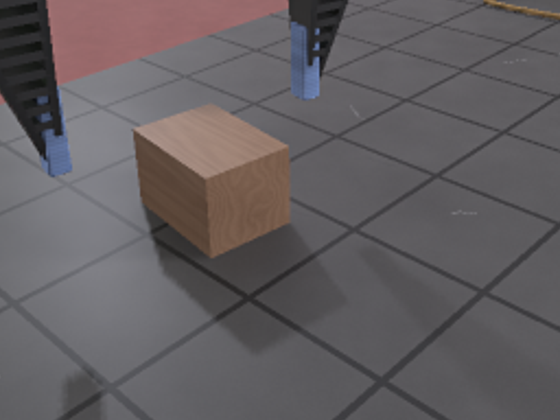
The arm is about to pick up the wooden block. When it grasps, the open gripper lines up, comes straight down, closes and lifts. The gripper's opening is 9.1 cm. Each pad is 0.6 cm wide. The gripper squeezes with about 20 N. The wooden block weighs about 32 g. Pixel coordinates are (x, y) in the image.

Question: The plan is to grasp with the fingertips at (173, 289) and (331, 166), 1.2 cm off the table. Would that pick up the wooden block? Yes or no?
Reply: No
